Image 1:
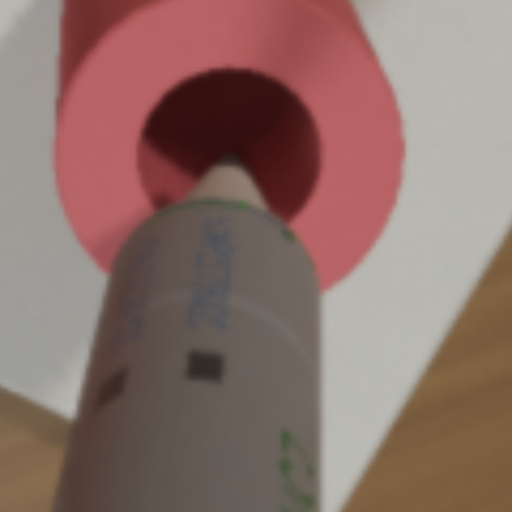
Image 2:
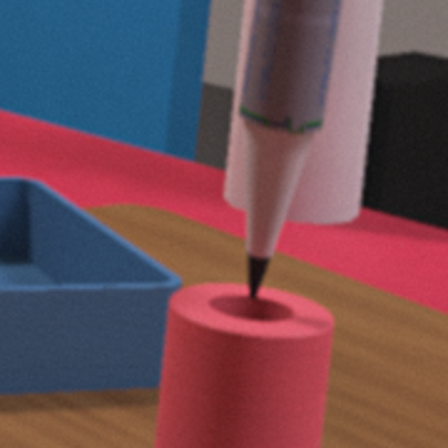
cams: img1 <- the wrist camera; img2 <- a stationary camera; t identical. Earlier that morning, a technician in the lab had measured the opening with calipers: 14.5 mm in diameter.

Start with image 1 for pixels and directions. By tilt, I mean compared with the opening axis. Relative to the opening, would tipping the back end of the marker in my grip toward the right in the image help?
Yes
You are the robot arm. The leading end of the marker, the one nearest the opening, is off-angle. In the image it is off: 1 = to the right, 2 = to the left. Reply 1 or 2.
1
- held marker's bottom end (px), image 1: (229, 163)
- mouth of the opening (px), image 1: (229, 157)
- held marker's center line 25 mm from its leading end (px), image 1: (216, 270)
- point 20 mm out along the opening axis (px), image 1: (245, 237)
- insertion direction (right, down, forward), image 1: [0.00, -0.27, 0.96]
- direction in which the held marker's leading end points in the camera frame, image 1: [0.09, -0.27, 0.96]
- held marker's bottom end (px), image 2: (252, 296)
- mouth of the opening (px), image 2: (251, 308)
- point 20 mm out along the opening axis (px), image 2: (264, 189)
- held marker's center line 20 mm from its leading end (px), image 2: (270, 181)
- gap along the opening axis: 0.2 cm
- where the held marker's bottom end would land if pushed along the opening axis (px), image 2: (251, 308)
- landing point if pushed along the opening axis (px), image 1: (228, 156)
